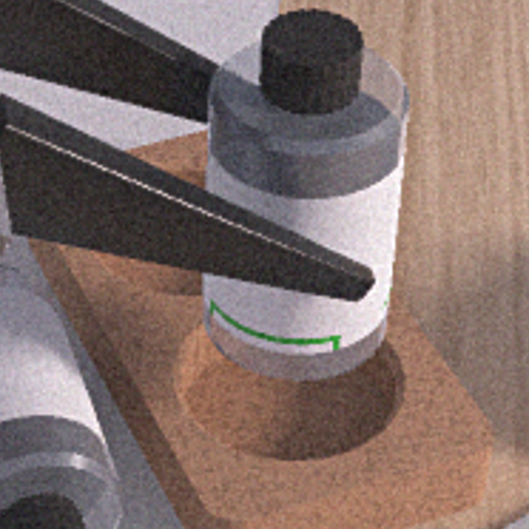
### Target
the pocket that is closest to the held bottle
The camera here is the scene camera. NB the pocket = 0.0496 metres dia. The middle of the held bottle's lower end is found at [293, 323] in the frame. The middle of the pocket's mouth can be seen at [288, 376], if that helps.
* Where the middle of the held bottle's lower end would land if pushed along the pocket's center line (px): [289, 387]
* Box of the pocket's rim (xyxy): [181, 304, 396, 454]
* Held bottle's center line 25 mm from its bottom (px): [299, 238]
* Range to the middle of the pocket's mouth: 50.1 cm
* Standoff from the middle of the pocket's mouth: 20.1 mm
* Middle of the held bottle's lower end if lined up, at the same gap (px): [292, 312]
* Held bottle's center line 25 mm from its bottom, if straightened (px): [299, 238]
